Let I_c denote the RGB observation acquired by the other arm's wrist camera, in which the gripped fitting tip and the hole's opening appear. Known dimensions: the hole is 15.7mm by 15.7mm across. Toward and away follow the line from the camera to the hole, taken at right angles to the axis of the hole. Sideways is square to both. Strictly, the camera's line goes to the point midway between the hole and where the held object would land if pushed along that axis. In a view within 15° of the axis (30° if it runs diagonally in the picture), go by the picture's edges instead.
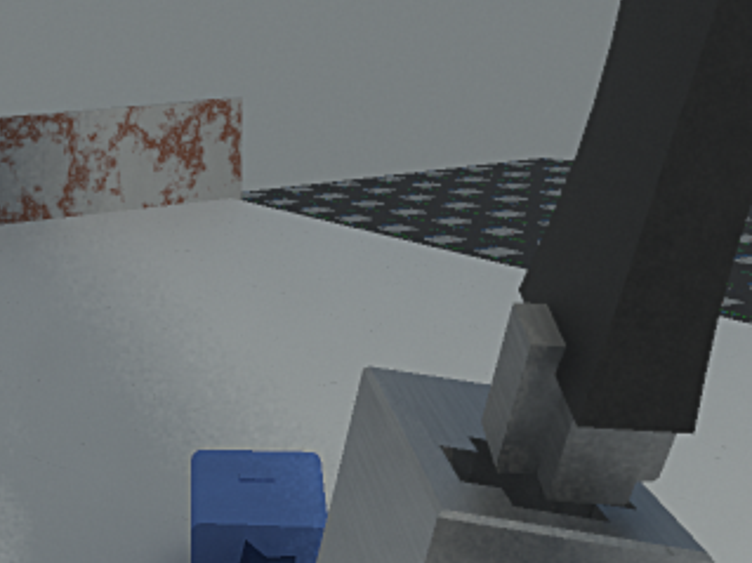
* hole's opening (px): (533, 476)
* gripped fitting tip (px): (564, 454)
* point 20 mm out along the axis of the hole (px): (595, 274)
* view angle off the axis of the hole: 70 deg
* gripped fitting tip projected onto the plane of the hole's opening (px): (557, 477)
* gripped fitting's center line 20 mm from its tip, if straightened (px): (629, 250)

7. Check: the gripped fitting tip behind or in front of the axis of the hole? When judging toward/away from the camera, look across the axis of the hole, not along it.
behind

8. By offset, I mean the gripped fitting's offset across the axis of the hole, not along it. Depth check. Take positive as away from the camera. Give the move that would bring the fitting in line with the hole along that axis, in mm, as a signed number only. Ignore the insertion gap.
-2

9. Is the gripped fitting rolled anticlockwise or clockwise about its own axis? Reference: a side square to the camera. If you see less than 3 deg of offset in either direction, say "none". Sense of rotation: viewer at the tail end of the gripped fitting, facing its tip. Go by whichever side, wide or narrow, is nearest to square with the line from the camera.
anticlockwise

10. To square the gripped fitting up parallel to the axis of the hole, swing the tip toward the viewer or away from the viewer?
toward

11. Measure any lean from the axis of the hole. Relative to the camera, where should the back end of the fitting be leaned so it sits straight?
Away from the camera
